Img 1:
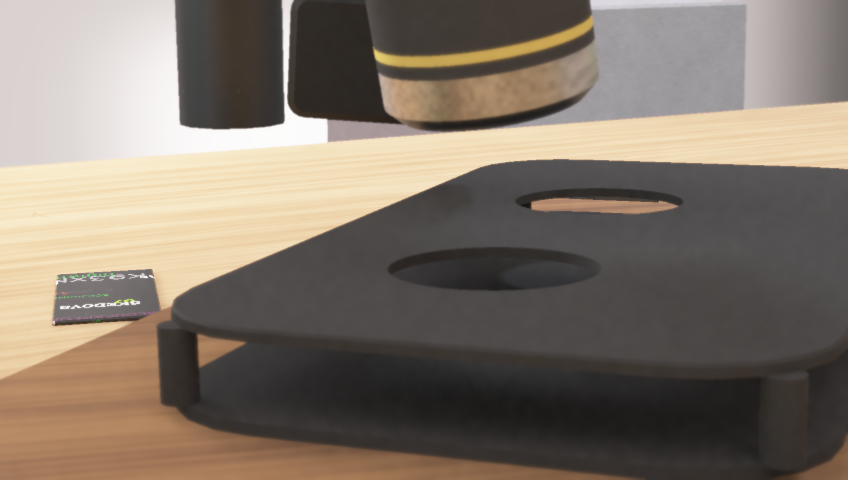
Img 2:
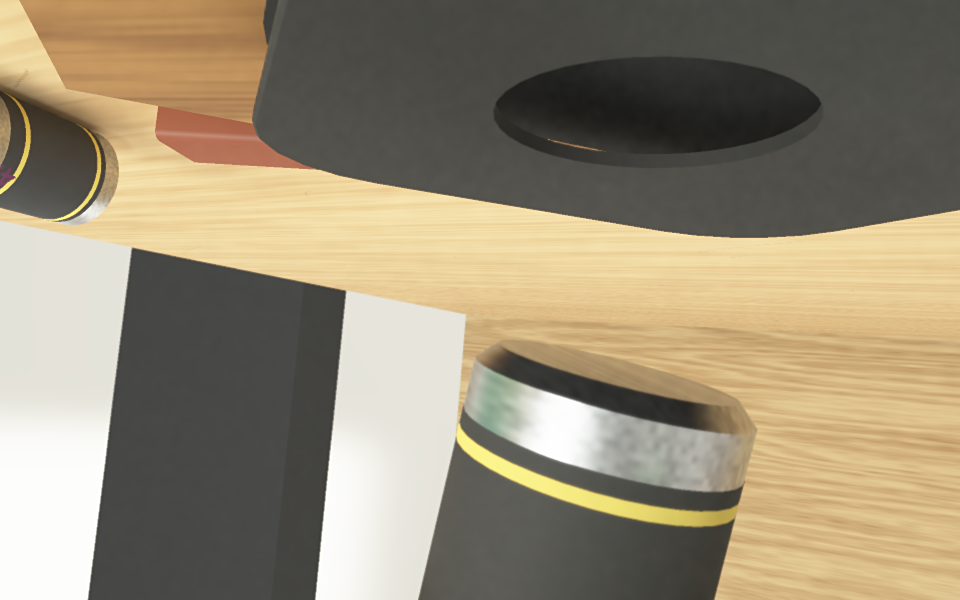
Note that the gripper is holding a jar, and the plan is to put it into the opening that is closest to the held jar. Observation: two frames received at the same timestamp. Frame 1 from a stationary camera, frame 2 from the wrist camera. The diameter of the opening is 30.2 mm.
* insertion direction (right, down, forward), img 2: [0.08, -0.99, 0.09]
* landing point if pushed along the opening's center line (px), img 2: [630, 145]
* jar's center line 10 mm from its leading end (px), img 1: [482, 30]
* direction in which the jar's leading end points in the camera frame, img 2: [0.23, -0.97, -0.05]
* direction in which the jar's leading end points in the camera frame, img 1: [0.16, 0.93, 0.32]
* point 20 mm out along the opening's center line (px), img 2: [636, 331]

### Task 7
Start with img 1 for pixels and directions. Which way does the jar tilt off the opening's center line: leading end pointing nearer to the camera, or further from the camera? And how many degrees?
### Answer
9 degrees further

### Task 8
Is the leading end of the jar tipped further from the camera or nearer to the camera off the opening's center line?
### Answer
further
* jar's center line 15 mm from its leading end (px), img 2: [581, 509]
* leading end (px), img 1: [493, 104]
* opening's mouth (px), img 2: [649, 123]
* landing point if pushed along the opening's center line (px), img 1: [494, 277]
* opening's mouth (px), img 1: [494, 267]
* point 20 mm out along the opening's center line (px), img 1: [493, 126]
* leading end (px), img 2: [615, 369]

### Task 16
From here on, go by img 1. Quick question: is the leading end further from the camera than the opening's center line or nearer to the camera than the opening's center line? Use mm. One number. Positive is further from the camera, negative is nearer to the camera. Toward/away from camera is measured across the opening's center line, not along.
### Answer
-7

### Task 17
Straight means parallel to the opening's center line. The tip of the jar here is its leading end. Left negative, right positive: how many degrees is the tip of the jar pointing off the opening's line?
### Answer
8°

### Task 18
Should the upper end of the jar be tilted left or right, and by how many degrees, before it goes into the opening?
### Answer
Right, 8 degrees

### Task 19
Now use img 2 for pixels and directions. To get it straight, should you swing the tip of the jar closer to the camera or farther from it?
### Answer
farther
